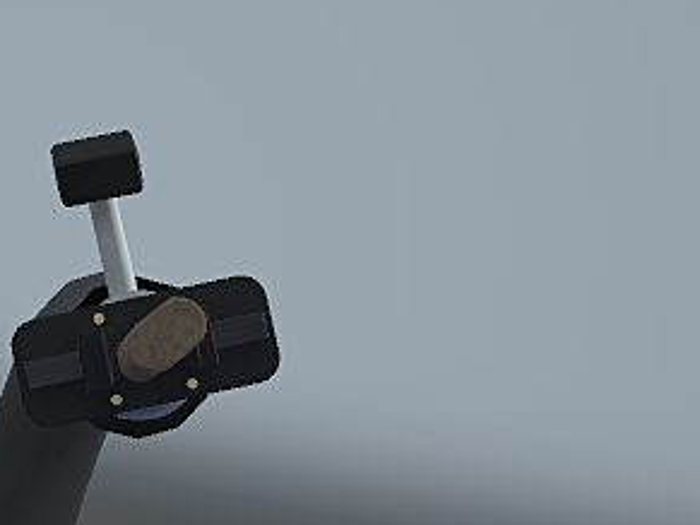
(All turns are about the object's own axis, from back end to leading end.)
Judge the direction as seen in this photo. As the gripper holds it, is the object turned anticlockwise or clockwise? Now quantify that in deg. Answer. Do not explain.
anticlockwise, 26 degrees
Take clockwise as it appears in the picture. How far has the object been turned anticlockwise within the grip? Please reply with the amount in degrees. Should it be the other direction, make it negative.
26
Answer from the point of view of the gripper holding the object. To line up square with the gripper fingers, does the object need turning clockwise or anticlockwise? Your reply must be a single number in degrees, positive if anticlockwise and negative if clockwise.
26
